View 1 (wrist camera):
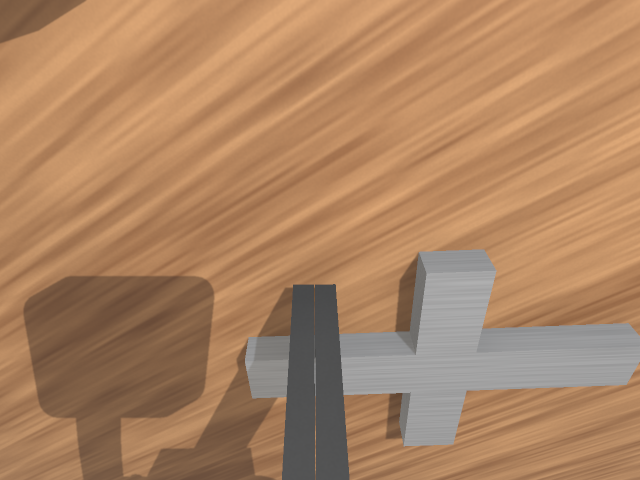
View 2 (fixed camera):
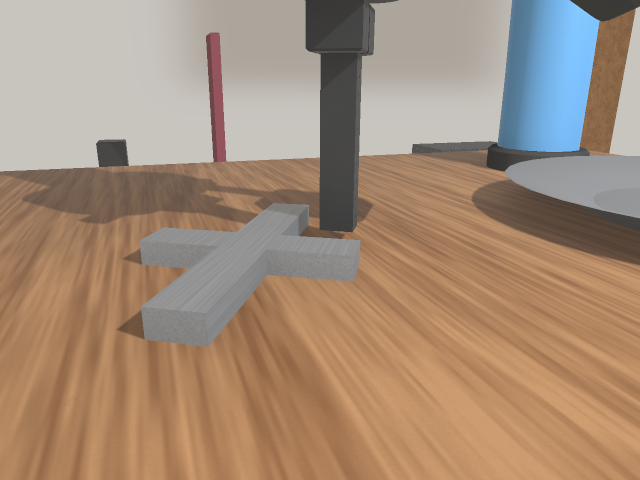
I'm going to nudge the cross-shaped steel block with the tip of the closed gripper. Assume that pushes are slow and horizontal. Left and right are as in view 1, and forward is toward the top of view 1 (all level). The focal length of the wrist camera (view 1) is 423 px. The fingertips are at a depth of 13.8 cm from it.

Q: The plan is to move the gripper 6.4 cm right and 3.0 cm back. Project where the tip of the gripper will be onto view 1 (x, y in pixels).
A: (489, 362)

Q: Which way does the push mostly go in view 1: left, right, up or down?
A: right

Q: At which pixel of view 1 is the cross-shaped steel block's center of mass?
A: (438, 361)

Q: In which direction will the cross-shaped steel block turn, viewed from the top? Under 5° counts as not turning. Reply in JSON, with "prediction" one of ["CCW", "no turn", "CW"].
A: {"prediction": "CW"}

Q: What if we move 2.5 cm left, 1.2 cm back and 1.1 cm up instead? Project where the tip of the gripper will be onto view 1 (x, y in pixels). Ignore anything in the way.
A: (236, 356)

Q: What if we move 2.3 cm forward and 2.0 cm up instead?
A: (314, 289)
